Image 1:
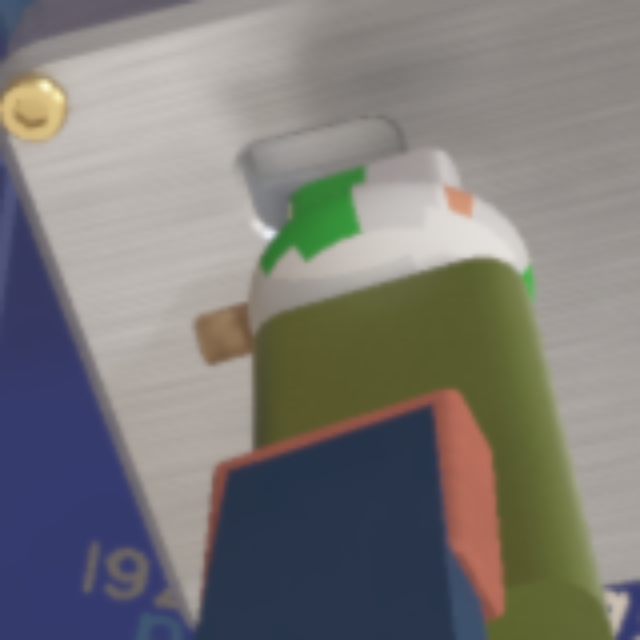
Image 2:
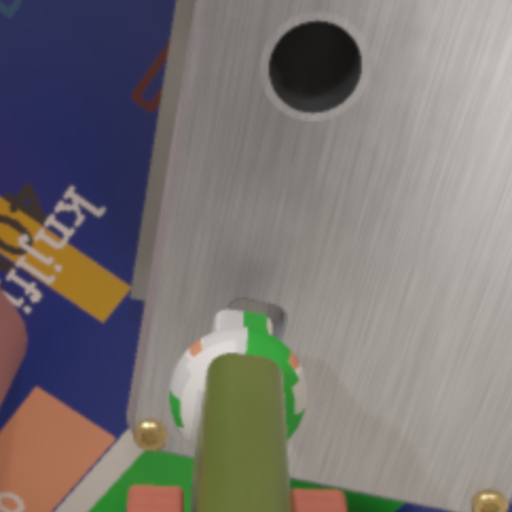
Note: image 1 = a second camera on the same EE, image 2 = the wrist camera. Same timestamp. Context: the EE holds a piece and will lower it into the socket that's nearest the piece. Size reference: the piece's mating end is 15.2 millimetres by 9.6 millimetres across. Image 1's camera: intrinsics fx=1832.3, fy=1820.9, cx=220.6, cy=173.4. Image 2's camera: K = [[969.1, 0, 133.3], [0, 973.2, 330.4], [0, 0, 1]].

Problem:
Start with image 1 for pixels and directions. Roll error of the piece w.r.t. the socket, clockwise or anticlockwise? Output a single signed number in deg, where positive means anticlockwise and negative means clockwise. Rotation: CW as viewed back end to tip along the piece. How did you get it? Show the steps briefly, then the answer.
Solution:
Across its tip, its midline runs from [302, 229] to [456, 184]
Matched to the socket, that would run from [301, 226] to [458, 188]
So it's rolled about 3° anticlockwise
Final answer: 3

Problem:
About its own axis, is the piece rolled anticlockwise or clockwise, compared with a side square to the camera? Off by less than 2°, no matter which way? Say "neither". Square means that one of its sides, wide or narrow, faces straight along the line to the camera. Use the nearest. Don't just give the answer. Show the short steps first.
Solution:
Across its tip, its midline runs from [302, 229] to [456, 184]
Square to the camera, that would run from [299, 216] to [459, 198]
So it's rolled about 12° anticlockwise
Final answer: Anticlockwise

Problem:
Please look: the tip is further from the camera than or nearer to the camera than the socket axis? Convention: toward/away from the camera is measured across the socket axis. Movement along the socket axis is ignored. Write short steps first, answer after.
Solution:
Image 1: tip at [379, 207], socket at [325, 178]
Image 2: tip at [238, 349], socket at [250, 341]
Let g be the gap along the axis, d the offset away from image 1's camera, and s the offset to the right in image 1
s ≈ 5.0 mm
In image 1 it looks 2.4 mm out along the axis: 0.46 g + 0.89 d - 0.03 s = 2.4
In image 2 it looks -1.9 mm across the axis (right is positive): 0.93 d + 0.37 s = -1.9
Solving: g = 13.3 mm, d = -4.0 mm
Final answer: Nearer

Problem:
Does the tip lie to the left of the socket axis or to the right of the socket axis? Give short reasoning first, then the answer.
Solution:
Tip at [379, 207], socket at [325, 178]
Gap along the axis ≈ 13.5 mm
Pushed straight in, it lands at [378, 141]
Its miss has a component of 52.0 px to the right
Scale that way ≈ 10.36 px/mm
Offset = 52.0 / 10.36 = 5.0 mm
Final answer: Right

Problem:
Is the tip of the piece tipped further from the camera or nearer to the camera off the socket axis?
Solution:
Nearer

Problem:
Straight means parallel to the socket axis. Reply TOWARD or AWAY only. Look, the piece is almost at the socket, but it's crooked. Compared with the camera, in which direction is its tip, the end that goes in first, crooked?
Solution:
TOWARD

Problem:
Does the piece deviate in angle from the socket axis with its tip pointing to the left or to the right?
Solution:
Left

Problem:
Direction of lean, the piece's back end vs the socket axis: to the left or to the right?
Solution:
Right

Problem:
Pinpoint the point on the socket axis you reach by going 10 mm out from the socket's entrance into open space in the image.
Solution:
[323, 227]

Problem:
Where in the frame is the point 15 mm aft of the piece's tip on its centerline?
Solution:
[390, 298]

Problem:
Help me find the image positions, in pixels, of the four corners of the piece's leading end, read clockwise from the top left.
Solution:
[286, 188], [442, 142], [471, 225], [318, 270]

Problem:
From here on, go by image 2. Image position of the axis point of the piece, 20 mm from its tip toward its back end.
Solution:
[237, 414]

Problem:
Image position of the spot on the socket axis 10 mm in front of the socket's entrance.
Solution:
[247, 370]

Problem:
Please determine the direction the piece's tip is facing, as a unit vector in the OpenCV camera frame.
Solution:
[0.10, -0.47, 0.88]

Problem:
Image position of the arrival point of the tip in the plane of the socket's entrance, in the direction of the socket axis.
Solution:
[242, 310]

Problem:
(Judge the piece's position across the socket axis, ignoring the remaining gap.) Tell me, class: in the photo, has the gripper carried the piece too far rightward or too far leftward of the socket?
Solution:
It has carried it too far leftward.

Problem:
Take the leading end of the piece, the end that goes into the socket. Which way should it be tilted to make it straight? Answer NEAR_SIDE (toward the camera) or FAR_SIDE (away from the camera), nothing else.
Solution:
NEAR_SIDE
